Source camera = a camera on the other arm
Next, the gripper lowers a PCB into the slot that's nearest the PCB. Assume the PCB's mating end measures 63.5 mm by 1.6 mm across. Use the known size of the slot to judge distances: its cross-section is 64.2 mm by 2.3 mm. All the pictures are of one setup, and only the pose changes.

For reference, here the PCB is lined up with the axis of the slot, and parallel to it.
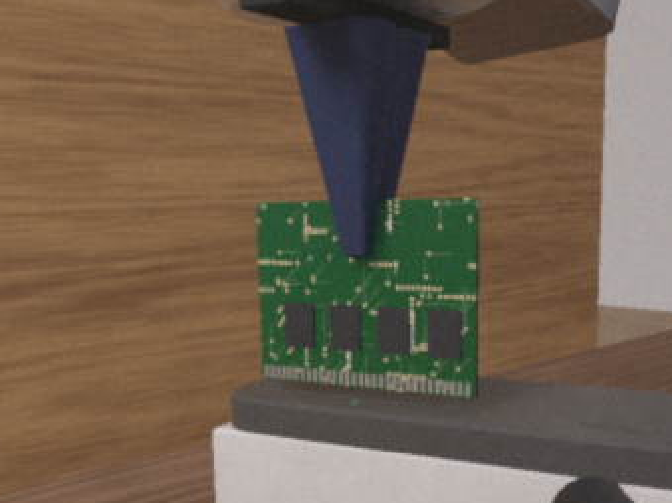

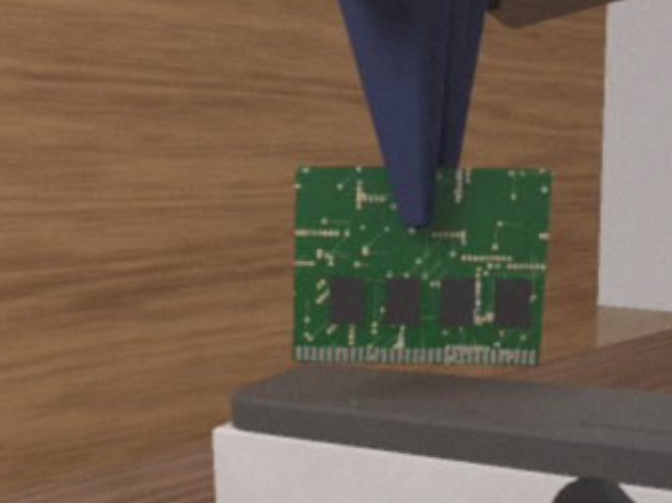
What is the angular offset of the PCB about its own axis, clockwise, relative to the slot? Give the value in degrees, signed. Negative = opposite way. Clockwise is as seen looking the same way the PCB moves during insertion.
-32
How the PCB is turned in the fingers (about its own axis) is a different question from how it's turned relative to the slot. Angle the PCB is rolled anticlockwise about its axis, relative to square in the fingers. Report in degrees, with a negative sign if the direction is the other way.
32
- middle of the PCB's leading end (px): x=415, y=363
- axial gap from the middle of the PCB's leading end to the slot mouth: 11.1 mm

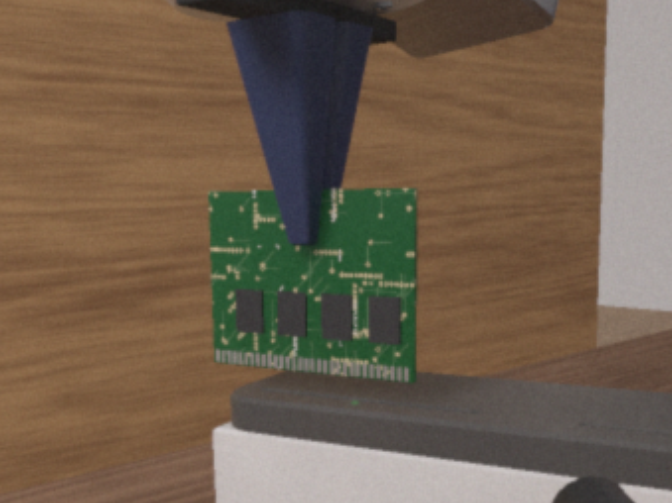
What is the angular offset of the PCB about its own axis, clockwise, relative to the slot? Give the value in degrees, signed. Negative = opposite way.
0
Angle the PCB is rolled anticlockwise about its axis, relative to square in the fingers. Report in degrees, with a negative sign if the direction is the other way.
0
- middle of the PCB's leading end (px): x=308, y=372
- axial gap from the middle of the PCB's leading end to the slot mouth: 6.5 mm

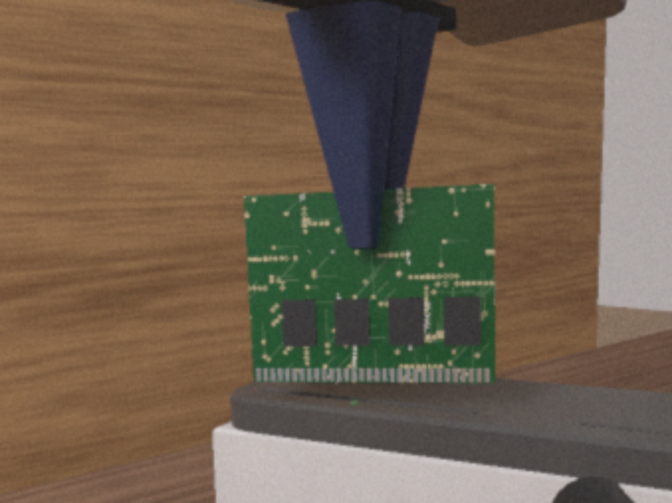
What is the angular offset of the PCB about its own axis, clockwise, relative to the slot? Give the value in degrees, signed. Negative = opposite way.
-18
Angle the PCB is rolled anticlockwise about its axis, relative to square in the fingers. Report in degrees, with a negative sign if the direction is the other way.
18
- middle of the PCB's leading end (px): x=370, y=382
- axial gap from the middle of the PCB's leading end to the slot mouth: 6.0 mm

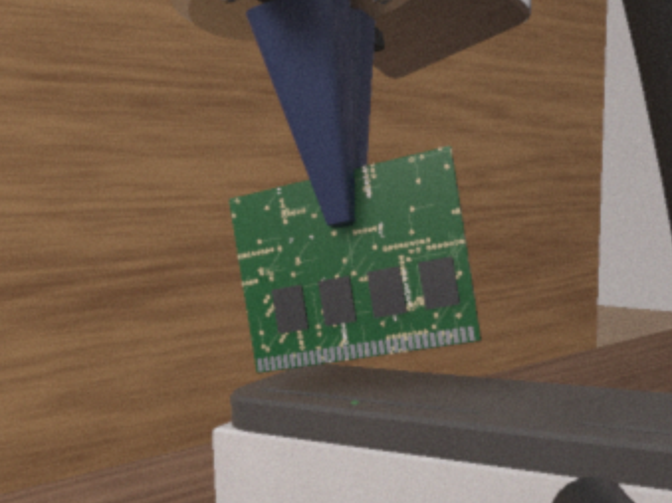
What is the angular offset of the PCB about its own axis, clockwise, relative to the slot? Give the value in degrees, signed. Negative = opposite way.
-8
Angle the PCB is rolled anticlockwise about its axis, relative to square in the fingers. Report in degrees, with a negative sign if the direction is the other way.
-1
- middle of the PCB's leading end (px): x=363, y=358
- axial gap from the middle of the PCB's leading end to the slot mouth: 11.5 mm
